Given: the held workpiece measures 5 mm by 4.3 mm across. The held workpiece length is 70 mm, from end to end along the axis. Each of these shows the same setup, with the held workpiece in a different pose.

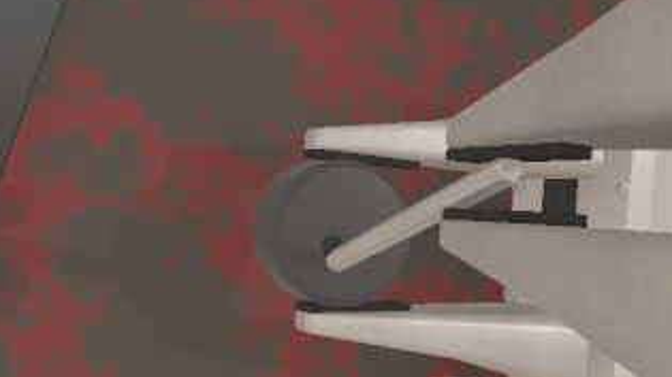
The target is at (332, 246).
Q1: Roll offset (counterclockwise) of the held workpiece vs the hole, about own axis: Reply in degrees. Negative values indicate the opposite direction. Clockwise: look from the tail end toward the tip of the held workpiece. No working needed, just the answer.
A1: -16
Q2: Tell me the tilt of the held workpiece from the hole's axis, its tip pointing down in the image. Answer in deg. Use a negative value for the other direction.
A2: 16
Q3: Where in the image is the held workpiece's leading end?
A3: (335, 261)
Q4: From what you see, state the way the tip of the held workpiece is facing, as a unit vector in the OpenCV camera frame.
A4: [-0.54, 0.18, 0.82]

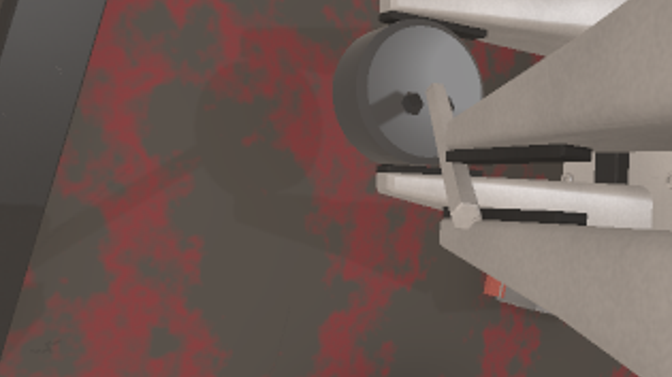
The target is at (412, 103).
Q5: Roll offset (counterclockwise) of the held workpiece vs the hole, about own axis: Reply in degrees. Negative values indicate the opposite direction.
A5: -3
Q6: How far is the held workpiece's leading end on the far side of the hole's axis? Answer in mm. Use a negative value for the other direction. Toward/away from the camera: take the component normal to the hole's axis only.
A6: 3
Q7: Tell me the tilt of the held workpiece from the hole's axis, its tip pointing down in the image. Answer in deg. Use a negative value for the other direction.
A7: -16
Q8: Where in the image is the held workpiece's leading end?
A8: (436, 92)
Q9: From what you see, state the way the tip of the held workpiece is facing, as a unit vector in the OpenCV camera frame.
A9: [-0.13, -0.48, 0.87]

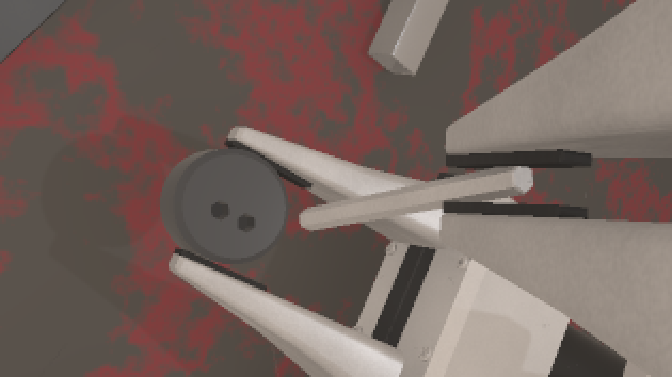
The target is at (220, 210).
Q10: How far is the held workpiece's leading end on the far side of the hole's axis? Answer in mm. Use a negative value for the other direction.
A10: -3
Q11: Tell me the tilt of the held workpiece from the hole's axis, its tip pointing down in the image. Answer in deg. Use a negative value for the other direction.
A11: 7
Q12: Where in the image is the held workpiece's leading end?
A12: (308, 219)
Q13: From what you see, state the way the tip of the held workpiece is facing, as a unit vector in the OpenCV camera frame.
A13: [-0.64, 0.03, 0.77]

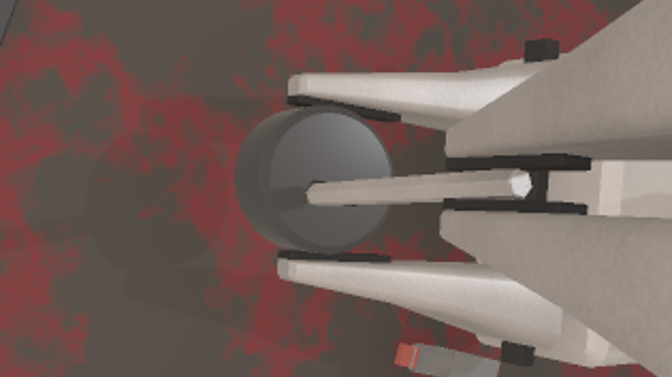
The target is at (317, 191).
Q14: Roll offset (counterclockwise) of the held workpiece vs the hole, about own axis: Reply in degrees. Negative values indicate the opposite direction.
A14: -8
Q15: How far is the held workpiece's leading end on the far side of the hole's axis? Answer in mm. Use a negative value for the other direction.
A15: -2
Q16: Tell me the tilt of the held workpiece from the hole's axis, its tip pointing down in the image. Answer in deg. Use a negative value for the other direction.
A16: 2
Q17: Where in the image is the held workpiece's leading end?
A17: (315, 194)
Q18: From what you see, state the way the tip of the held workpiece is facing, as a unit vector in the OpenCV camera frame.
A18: [-0.62, -0.06, 0.78]

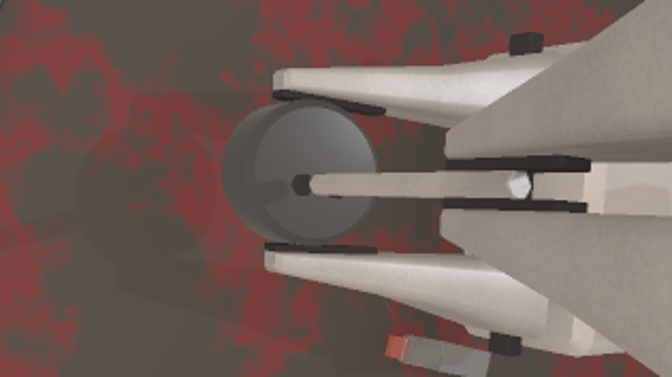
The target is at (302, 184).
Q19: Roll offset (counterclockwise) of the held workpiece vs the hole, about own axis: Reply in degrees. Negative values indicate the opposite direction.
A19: 0
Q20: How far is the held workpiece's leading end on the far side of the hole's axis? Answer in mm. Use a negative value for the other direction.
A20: 0
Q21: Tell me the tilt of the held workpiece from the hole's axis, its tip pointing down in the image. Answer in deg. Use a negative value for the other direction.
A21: 0
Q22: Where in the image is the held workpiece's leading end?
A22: (318, 184)
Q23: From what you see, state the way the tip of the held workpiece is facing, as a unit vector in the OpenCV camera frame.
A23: [-0.61, -0.10, 0.79]

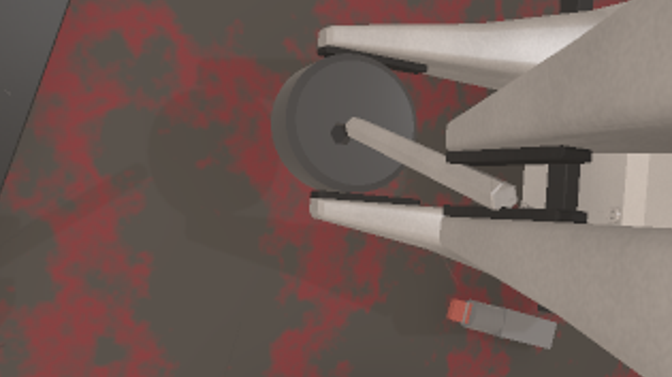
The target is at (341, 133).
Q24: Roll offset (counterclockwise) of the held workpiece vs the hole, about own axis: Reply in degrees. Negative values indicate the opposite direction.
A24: -8
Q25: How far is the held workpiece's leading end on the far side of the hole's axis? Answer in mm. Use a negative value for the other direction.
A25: -3
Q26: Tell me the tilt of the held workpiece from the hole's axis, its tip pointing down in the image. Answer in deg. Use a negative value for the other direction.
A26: -12
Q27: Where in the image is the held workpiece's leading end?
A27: (355, 127)
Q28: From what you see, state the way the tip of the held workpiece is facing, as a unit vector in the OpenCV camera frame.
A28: [-0.46, -0.31, 0.83]

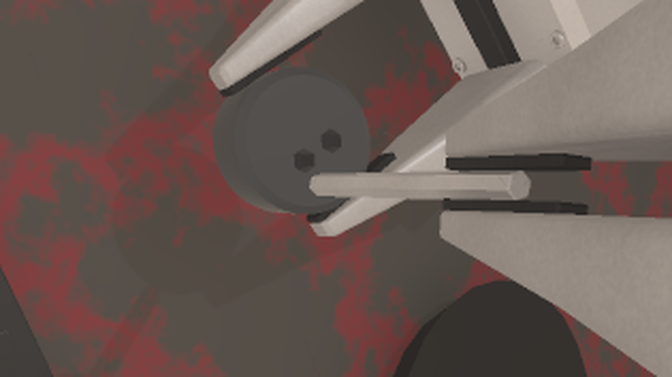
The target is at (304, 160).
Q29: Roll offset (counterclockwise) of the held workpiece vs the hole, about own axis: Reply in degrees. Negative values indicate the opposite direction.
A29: -18
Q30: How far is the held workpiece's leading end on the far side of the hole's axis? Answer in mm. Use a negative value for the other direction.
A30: -2
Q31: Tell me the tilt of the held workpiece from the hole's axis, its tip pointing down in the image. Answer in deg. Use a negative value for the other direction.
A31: 0
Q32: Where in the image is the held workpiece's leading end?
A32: (318, 184)
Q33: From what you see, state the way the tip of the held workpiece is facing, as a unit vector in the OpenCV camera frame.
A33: [-0.61, -0.10, 0.79]
